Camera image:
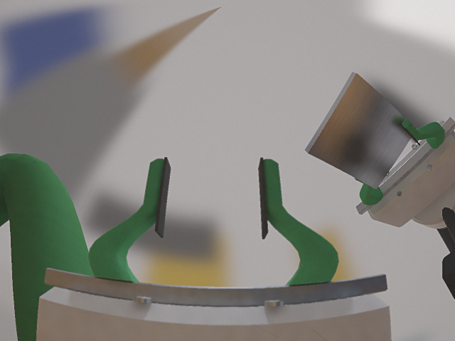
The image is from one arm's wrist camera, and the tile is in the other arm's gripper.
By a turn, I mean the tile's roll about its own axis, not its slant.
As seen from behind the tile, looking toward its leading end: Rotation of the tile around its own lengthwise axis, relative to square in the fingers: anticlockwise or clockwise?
Clockwise

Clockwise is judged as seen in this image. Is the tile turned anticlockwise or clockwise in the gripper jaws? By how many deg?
Anticlockwise, 15°

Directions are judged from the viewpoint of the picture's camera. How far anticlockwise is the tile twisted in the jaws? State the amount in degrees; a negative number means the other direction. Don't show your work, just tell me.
15

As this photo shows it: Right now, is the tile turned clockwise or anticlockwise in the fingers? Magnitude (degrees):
Anticlockwise, 15°
